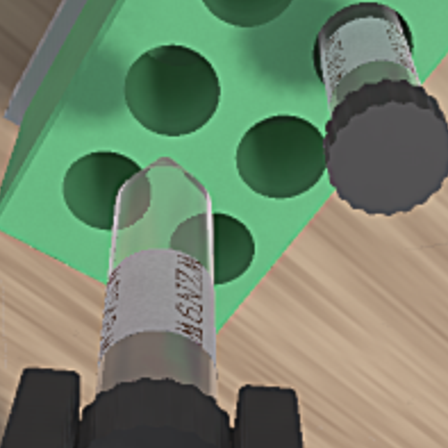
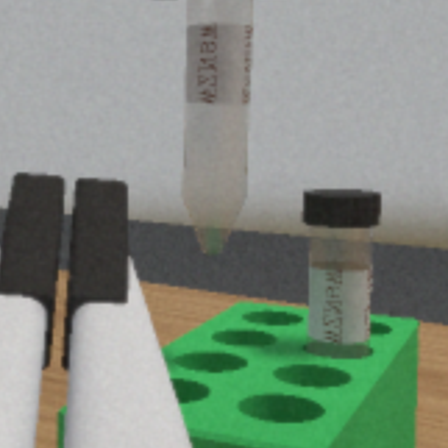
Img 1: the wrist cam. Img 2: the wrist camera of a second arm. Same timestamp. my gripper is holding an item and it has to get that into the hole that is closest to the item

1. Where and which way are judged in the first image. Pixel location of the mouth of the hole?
(172, 91)

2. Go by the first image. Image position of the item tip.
(165, 166)

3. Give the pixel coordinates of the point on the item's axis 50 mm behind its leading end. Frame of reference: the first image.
(159, 307)

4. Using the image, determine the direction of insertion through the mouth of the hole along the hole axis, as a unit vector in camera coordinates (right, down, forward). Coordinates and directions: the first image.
[0.03, -0.66, 0.75]

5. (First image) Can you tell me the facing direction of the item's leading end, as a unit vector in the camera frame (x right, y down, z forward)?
[0.01, -0.67, 0.74]

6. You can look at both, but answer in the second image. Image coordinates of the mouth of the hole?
(210, 361)

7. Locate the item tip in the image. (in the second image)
(212, 253)

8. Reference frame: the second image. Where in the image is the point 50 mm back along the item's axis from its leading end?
(217, 90)

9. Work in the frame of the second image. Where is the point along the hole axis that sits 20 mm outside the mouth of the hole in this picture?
(211, 298)

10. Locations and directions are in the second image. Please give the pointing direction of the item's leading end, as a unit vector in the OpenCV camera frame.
[-0.02, 0.99, 0.12]

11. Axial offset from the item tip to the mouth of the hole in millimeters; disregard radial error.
34.4 mm

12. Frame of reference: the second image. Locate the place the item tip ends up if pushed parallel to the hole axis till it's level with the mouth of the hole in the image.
(211, 362)

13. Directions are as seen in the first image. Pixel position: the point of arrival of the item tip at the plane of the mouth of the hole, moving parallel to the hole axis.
(171, 96)

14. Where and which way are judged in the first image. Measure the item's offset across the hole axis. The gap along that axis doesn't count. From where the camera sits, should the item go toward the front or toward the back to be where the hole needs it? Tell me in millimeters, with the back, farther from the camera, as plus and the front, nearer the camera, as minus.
-1.0 mm

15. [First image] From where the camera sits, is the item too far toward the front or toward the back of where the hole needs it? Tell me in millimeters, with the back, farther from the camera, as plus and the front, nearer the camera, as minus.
+1.0 mm

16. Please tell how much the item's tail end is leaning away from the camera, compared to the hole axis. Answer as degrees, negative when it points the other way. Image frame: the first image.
0

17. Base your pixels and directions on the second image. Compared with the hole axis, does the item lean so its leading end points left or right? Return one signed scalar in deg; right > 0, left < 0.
-1
